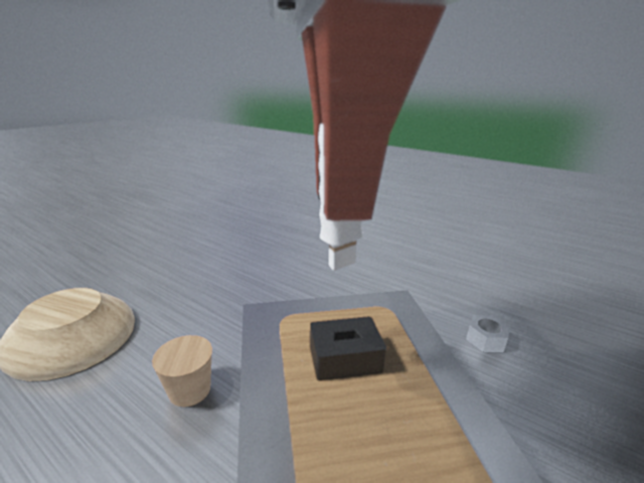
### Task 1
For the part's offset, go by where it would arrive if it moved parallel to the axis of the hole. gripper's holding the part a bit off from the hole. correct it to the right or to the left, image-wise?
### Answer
to the right
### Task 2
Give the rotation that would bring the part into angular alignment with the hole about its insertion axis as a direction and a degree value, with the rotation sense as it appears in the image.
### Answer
clockwise 26 deg
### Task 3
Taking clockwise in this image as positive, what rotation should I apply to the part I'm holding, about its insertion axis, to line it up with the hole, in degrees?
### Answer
+26°
